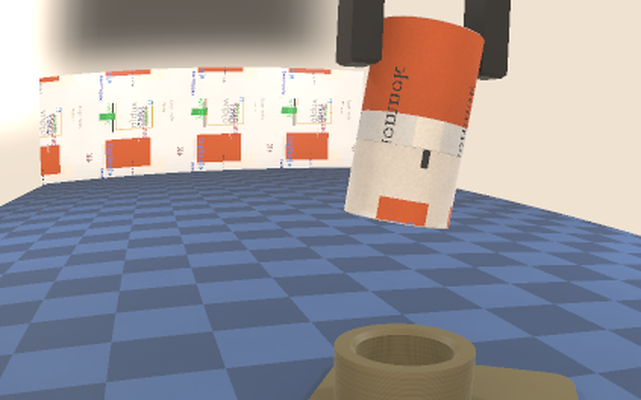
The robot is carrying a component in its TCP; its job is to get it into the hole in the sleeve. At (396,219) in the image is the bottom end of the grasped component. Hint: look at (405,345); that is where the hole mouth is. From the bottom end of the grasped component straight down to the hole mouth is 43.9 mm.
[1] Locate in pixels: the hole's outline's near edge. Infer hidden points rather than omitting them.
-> (404,363)
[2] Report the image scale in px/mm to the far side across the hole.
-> 1.0
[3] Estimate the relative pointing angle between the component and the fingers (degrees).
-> 8
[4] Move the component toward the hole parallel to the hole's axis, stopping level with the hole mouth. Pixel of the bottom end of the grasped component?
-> (390,350)
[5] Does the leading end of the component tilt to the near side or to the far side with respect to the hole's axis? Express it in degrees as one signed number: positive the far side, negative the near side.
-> -3
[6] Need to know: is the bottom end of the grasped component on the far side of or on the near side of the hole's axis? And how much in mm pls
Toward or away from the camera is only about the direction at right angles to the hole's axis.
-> 6 mm to the near side
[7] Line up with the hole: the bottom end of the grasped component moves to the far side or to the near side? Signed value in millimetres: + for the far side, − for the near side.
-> 6
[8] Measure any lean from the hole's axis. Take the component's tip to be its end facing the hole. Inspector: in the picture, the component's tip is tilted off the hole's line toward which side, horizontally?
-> Left
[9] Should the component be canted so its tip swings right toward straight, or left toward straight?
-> Right
